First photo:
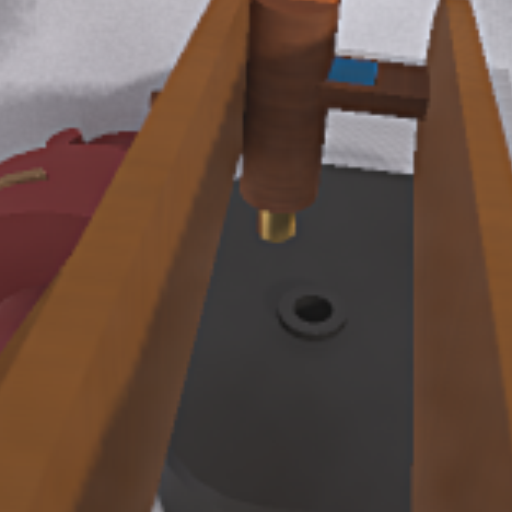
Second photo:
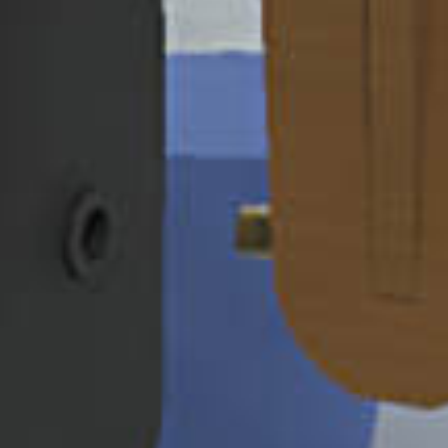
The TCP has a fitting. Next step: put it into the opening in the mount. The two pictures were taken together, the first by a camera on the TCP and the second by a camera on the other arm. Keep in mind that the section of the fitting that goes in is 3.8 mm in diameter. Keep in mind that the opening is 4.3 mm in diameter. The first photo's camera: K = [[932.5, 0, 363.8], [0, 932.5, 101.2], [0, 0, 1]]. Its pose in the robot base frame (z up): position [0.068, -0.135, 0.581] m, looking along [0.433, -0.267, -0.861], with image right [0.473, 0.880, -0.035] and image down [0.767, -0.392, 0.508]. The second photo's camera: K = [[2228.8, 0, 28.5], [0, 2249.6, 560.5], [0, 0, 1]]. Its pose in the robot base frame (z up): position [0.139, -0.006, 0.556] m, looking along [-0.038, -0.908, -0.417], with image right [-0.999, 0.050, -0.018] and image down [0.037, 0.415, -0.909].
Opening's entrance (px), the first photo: (313, 308)
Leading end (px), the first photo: (275, 230)
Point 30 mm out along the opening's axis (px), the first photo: (343, 68)
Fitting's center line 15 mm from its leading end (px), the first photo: (286, 110)
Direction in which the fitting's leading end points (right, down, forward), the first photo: [-0.12, 0.82, 0.56]
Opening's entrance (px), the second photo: (95, 234)
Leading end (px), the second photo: (244, 230)
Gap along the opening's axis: 10.7 mm
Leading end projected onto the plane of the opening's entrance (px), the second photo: (126, 212)
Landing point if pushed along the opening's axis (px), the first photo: (268, 307)
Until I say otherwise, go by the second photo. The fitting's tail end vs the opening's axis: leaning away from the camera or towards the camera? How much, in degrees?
1.0° towards
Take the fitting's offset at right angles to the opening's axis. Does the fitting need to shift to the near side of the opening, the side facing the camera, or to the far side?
near
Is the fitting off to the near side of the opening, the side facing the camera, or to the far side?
far
